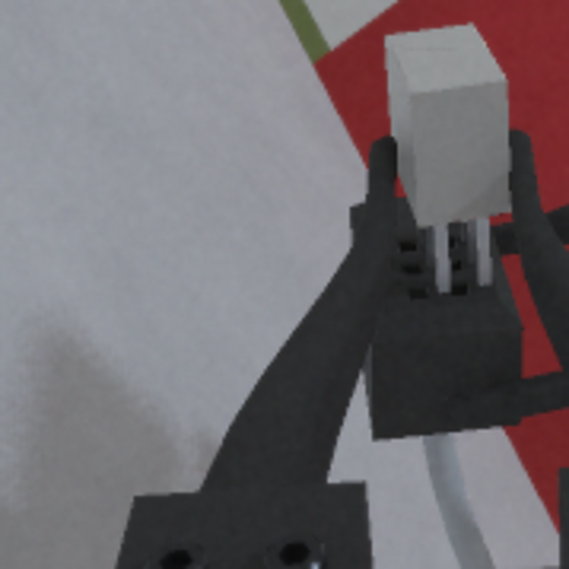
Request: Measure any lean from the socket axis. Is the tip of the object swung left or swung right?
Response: It's swung right.

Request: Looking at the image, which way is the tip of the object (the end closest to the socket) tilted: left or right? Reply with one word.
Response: right

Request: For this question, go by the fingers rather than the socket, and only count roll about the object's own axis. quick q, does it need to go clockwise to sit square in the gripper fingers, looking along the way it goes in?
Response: yes

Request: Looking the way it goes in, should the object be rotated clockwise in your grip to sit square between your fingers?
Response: Yes

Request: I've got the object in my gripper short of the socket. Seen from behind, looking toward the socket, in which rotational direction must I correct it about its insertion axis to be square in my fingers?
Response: Clockwise

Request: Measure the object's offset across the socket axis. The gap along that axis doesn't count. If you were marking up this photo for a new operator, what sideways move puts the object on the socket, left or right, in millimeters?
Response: Left, 2.6 mm
